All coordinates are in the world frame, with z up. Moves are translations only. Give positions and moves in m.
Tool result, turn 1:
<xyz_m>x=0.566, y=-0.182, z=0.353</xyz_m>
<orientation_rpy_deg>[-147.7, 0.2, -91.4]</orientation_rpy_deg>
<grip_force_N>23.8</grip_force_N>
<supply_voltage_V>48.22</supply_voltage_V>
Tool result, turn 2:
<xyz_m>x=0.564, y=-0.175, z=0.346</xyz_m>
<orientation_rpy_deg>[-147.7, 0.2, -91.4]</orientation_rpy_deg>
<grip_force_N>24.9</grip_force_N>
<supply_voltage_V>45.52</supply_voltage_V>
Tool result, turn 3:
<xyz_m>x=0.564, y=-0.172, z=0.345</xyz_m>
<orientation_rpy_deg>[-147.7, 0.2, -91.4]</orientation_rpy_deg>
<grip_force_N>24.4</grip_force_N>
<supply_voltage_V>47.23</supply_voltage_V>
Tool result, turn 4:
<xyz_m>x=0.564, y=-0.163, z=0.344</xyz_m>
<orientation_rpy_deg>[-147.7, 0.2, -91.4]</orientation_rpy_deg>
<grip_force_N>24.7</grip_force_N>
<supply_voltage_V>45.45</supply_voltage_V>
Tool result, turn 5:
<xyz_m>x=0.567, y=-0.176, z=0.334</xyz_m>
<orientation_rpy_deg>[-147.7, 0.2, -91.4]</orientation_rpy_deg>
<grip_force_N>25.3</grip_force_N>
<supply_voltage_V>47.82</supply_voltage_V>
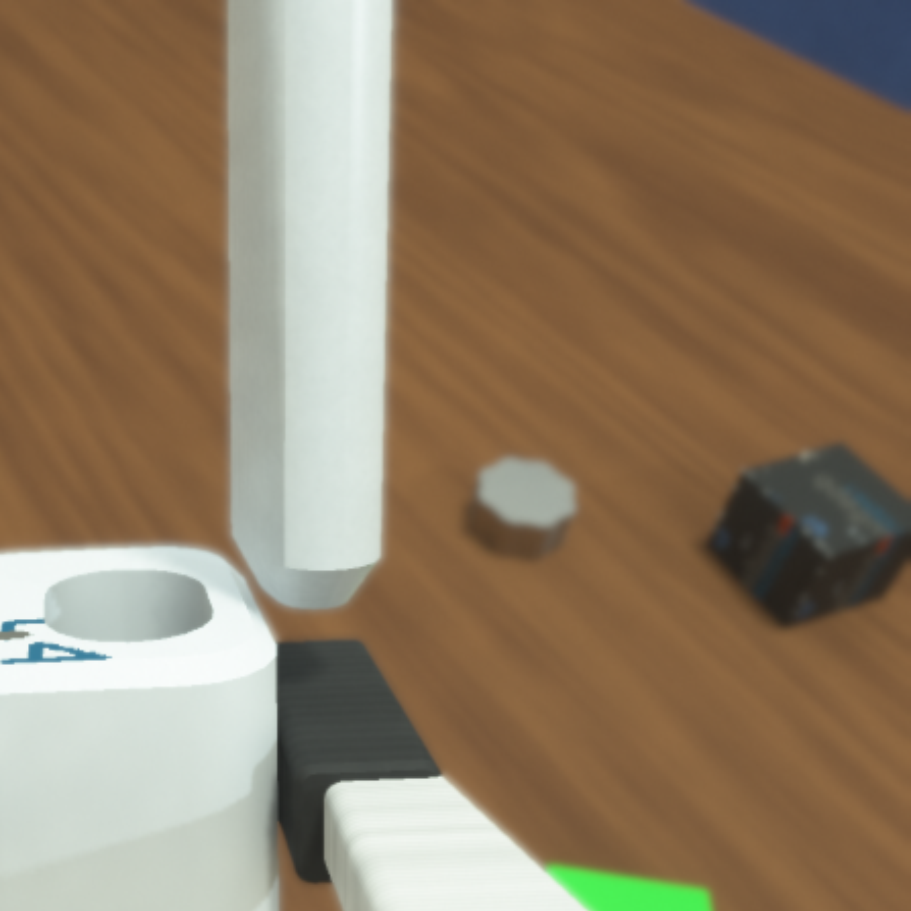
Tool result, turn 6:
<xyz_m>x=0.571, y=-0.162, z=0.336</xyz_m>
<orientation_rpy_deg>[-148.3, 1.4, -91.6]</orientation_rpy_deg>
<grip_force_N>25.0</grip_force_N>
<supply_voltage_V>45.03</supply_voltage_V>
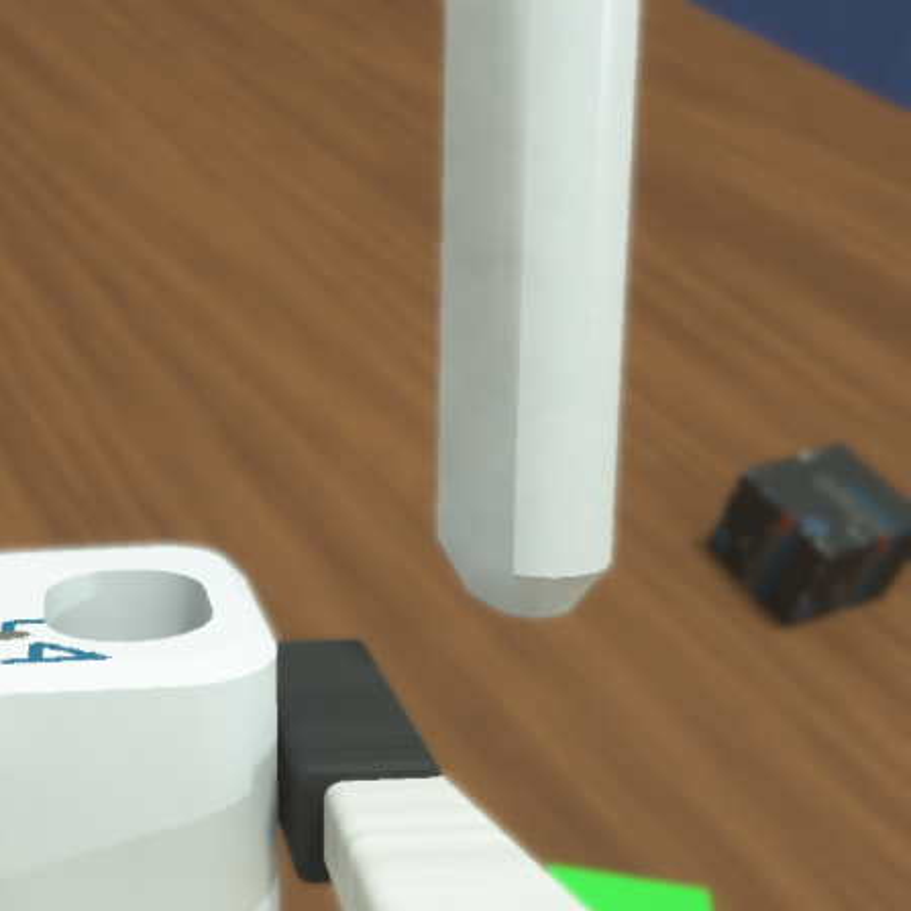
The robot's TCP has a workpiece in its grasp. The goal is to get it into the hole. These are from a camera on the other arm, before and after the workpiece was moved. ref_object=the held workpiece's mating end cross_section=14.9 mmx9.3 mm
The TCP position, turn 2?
x=0.564, y=-0.175, z=0.346
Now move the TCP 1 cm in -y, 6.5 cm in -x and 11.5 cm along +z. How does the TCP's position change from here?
x=-0.065, y=-0.010, z=0.115
